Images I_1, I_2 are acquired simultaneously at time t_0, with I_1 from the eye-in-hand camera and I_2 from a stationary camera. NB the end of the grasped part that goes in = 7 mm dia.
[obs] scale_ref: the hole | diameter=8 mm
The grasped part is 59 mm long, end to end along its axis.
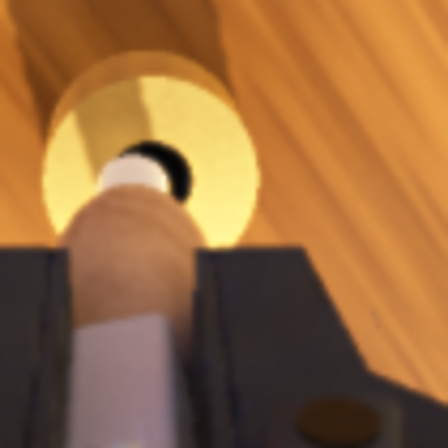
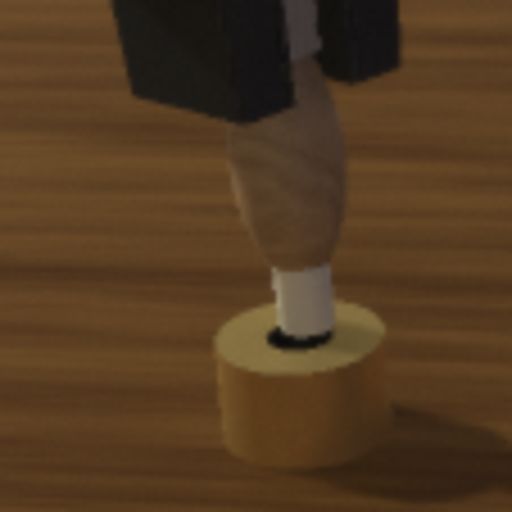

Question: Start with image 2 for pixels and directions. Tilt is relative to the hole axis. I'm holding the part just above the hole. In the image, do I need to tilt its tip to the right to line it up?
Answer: No
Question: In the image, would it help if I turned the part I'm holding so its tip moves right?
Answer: No
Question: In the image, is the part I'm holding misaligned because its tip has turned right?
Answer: Yes
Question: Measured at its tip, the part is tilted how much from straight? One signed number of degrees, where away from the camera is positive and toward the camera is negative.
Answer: -5°
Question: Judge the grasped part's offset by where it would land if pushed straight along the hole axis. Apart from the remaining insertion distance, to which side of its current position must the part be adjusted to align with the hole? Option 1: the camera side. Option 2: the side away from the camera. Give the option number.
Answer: 1
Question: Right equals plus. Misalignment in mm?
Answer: 1.2 mm
